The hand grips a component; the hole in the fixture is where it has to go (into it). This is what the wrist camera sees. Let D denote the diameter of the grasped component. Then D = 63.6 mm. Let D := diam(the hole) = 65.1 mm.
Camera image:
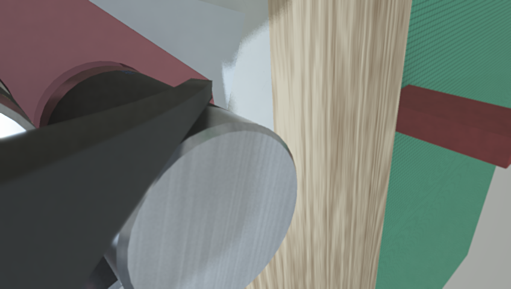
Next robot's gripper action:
It's lined up and straight, so guide it straight in.
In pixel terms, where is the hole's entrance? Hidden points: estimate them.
[105, 124]
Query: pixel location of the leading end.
[111, 128]
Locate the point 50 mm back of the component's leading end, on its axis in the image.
[153, 164]
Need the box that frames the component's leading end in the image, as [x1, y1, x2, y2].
[43, 69, 166, 183]
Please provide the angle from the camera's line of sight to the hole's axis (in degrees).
27 degrees
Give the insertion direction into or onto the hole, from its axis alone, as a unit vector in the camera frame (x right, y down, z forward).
[-0.66, -0.34, 0.67]
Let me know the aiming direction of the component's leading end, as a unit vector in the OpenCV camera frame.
[-0.63, -0.32, 0.71]
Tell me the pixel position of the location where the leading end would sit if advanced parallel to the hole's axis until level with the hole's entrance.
[104, 123]
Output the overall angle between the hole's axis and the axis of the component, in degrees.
3 degrees
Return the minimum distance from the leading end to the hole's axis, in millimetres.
0.4 mm
